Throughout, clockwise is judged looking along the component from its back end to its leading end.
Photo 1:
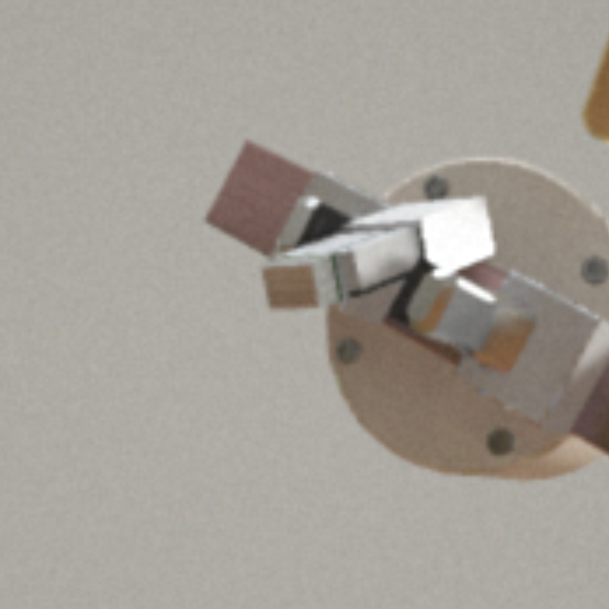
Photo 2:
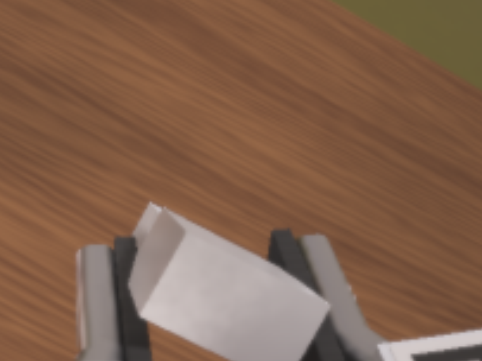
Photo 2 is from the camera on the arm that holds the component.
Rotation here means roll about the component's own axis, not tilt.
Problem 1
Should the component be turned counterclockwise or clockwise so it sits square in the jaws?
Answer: Counterclockwise
